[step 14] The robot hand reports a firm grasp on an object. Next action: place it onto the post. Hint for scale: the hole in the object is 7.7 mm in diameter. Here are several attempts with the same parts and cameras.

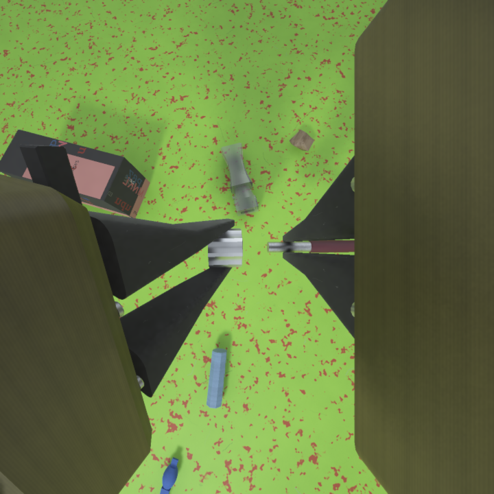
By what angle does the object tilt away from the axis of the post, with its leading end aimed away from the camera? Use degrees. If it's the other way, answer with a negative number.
0
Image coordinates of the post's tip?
(267, 247)

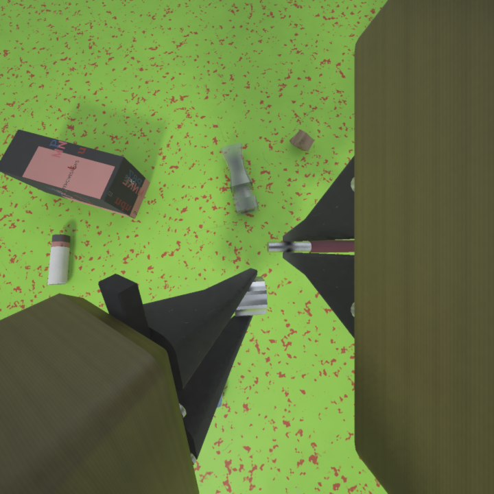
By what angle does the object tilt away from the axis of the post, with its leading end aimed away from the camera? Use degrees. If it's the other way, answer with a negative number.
-1
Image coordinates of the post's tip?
(267, 247)

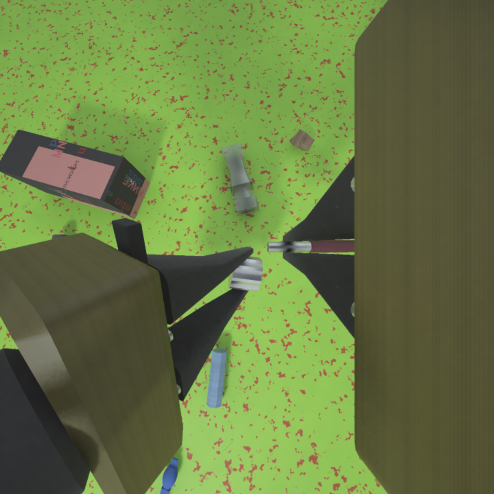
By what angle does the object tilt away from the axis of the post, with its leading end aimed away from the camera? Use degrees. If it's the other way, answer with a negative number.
3
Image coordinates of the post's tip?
(267, 247)

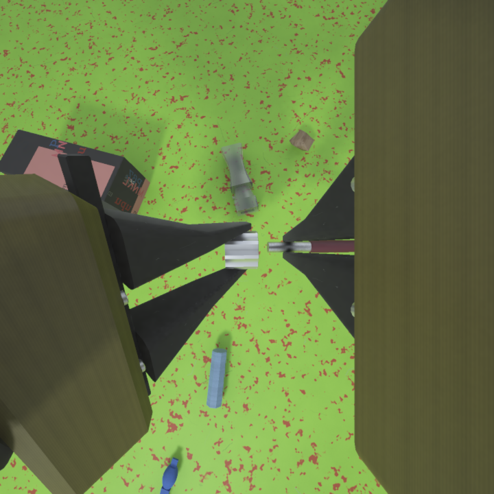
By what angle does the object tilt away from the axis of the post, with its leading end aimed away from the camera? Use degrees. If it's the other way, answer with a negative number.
-5
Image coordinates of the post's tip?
(267, 247)

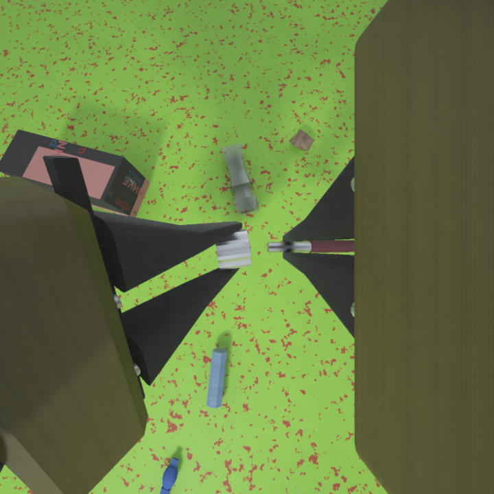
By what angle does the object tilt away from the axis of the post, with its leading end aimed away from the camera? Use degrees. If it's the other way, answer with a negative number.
-3
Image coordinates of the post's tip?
(267, 247)

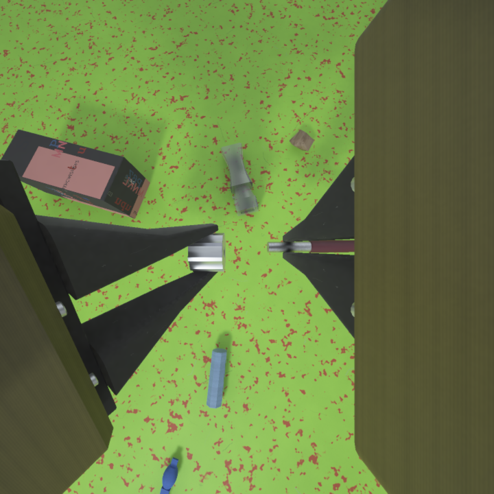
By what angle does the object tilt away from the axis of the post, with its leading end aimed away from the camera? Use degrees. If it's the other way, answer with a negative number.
-6
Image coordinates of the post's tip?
(267, 247)

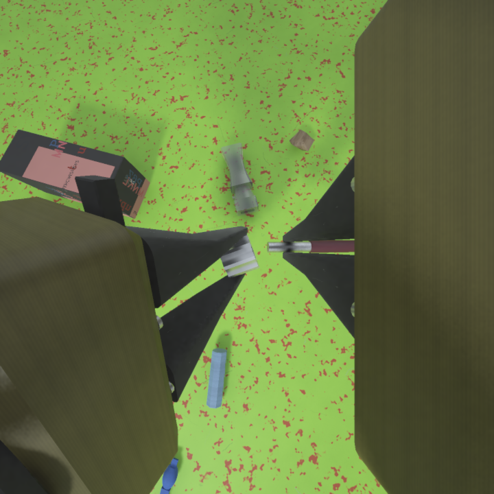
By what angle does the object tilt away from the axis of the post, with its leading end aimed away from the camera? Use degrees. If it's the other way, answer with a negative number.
-10
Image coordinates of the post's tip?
(267, 247)

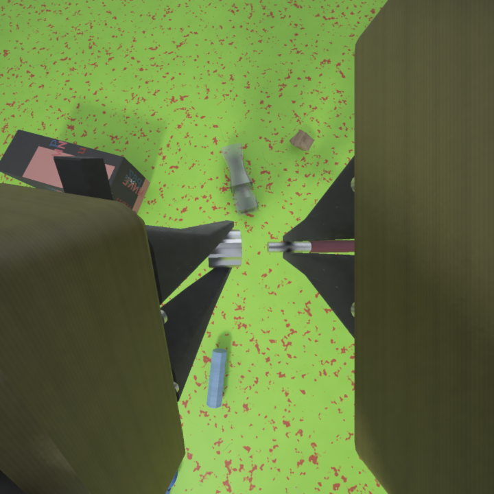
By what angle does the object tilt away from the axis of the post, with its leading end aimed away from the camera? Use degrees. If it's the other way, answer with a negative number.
1
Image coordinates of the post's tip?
(267, 247)
